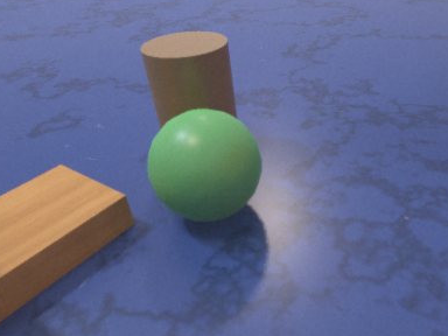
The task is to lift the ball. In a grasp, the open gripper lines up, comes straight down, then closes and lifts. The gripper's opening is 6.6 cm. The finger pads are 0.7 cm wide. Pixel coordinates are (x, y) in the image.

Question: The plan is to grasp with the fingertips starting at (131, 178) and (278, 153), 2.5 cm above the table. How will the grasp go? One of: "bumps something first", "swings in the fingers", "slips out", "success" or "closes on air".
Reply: success
